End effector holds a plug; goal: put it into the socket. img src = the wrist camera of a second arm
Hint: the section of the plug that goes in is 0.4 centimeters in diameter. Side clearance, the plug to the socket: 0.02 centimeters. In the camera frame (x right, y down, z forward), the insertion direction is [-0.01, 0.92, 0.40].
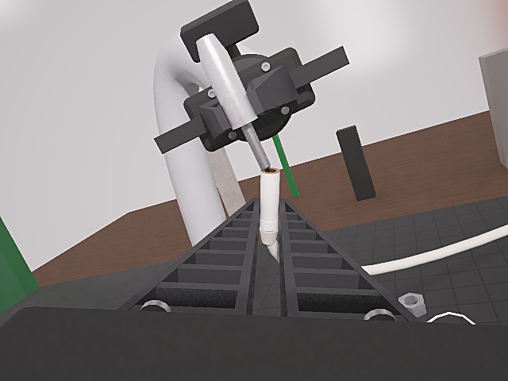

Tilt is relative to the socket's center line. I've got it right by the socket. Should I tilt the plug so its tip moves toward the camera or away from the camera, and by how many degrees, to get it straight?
Tip away from the camera, 7°

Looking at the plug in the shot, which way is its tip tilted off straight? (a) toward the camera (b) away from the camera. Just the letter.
a

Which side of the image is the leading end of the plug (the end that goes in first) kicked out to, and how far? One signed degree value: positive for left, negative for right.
-26°

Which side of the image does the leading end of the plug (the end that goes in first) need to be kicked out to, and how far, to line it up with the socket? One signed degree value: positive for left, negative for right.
26°
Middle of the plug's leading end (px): (266, 168)
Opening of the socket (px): (270, 170)
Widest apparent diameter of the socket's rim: 12 px
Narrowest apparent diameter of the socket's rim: 4 px
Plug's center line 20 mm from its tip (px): (242, 118)
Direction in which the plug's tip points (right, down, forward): [0.43, 0.87, 0.24]
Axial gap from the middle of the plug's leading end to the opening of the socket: 1 mm
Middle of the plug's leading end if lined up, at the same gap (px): (270, 168)
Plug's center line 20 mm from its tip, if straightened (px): (267, 114)
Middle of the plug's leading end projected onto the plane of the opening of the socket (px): (266, 170)
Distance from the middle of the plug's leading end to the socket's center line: 1 mm
